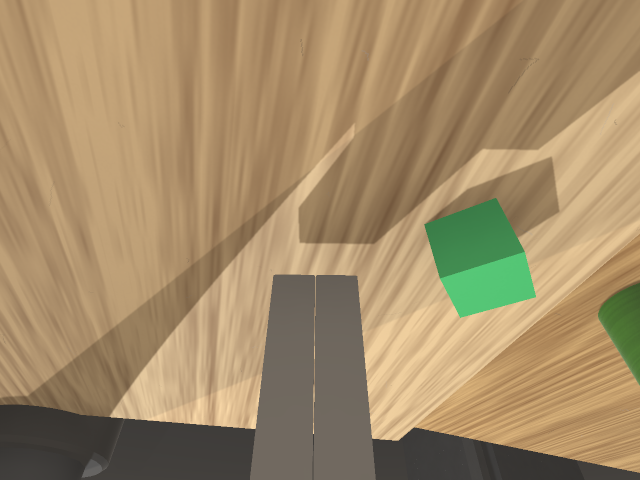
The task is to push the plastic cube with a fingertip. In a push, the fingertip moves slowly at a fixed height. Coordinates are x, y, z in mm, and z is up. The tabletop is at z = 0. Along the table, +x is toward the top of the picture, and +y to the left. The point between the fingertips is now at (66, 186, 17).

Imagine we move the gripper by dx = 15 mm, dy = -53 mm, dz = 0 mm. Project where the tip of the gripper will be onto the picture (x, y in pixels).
(494, 255)

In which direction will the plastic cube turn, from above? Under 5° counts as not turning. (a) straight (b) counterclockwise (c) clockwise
c

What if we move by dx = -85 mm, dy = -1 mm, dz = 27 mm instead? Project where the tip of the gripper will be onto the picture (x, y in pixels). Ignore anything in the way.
(317, 459)

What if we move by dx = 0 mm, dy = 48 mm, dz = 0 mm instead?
(167, 288)

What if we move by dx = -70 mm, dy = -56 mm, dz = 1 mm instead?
(441, 386)
